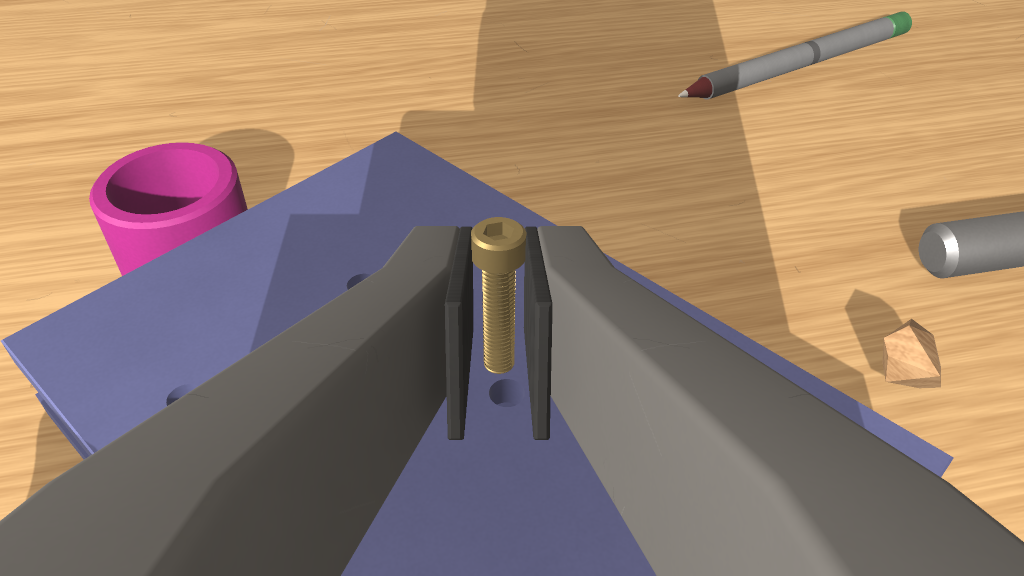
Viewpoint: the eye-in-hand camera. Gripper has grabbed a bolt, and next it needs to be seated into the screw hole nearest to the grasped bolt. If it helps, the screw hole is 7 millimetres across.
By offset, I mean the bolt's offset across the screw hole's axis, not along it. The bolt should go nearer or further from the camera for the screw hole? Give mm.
Nearer, 2 mm.

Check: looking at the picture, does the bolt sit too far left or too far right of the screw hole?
Too far left

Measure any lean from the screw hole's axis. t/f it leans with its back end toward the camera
false

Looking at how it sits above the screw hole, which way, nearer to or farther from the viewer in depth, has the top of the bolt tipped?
Away from the viewer

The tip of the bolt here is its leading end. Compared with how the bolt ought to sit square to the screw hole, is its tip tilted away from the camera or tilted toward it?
Toward it
